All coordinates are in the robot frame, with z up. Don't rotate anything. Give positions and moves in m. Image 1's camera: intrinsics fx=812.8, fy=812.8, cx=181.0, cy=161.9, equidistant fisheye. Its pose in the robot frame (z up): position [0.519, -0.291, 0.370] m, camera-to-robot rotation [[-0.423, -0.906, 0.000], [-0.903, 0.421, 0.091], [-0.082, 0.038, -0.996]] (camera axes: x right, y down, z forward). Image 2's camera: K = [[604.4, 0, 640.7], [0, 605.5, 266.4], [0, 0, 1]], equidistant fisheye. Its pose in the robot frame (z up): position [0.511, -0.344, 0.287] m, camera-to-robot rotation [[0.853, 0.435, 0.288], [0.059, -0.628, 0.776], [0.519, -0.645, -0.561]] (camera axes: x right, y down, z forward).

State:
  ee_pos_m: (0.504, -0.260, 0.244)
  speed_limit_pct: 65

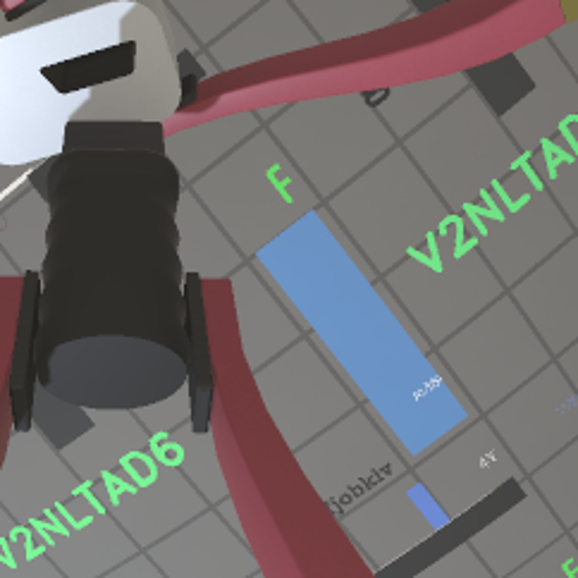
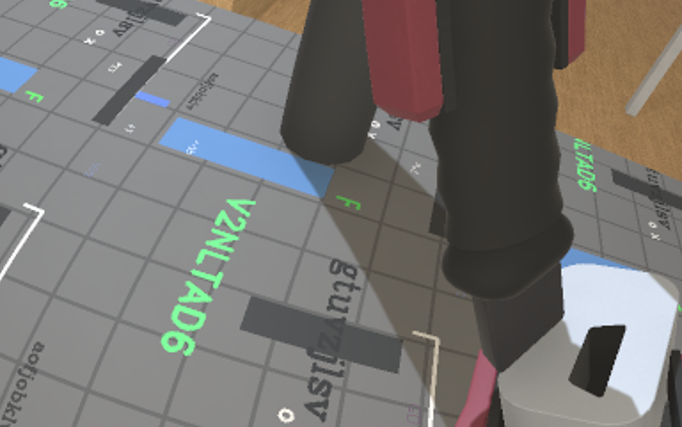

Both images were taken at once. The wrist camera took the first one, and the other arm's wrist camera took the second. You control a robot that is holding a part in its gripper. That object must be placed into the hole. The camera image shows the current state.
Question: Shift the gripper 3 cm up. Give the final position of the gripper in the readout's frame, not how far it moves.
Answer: (0.504, -0.260, 0.274)
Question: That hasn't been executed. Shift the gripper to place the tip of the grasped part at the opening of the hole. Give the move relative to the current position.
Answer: (0.013, -0.003, 0.007)
